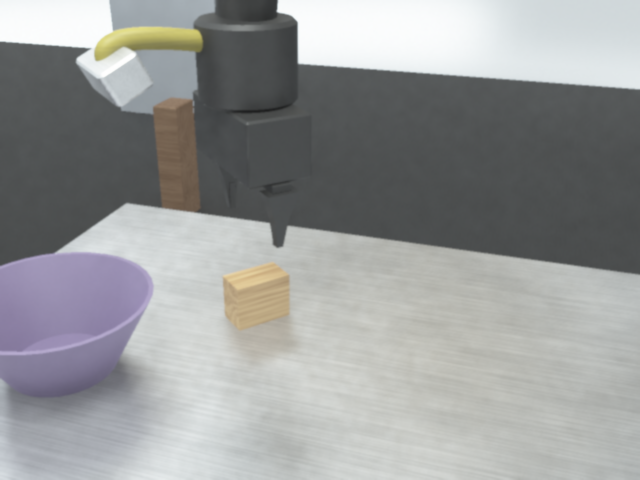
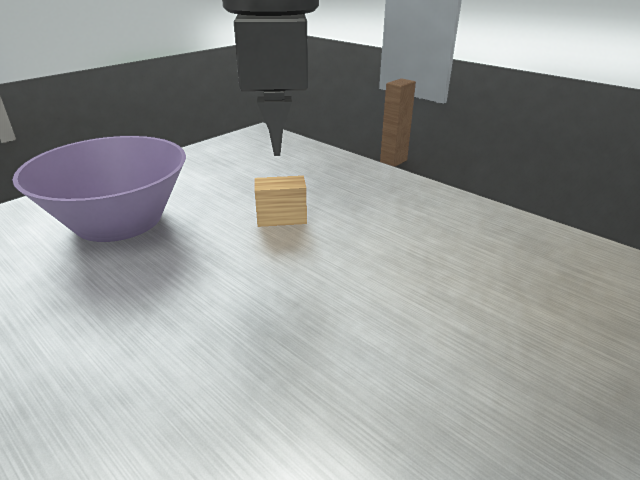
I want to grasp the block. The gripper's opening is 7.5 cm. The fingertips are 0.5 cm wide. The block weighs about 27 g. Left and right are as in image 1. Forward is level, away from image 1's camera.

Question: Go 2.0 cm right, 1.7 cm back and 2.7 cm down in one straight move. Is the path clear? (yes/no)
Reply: yes
